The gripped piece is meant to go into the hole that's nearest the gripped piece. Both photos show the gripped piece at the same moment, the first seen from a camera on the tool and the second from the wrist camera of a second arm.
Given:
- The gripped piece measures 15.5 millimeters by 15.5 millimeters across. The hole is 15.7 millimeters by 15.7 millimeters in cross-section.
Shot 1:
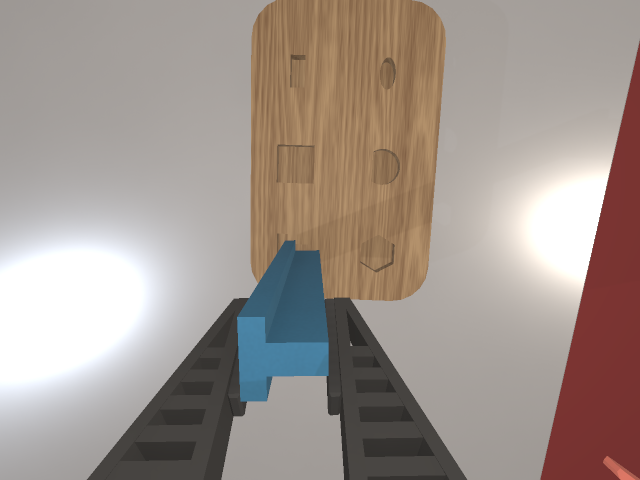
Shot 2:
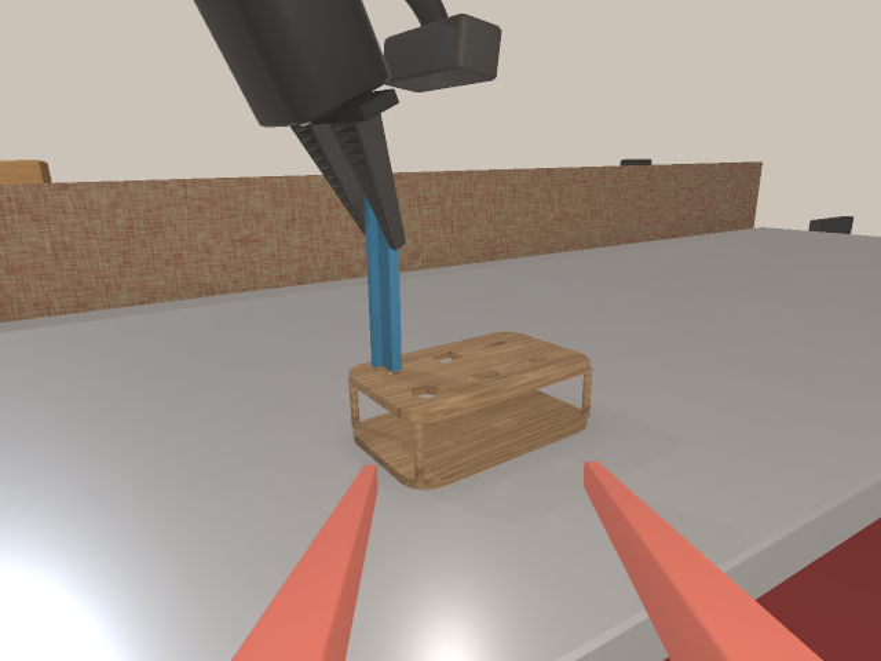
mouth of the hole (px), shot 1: (293, 250)
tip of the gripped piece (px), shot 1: (302, 256)
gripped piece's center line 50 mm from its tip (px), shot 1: (296, 287)
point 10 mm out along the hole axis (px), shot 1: (291, 254)
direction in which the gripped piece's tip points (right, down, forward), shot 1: [-0.02, -0.14, 0.99]
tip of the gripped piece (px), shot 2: (390, 366)
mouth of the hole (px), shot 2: (389, 370)
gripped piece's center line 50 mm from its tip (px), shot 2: (387, 280)
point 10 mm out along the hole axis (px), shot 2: (388, 354)
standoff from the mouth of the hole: 4.2 mm
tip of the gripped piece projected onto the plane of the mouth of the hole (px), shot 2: (390, 373)
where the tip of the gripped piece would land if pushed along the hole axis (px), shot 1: (303, 255)

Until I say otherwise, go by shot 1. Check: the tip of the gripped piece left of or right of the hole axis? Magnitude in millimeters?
right, 4.5 mm

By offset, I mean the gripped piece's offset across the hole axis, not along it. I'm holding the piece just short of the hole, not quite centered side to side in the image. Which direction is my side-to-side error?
Rightward.

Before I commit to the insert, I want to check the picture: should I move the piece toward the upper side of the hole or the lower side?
Move it toward the upper side in the picture.

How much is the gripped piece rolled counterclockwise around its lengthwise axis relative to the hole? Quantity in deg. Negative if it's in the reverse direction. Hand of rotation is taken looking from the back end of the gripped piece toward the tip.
2

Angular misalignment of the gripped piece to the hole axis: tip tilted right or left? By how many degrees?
left, 3°

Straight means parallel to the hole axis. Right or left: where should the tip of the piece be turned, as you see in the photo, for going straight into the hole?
right
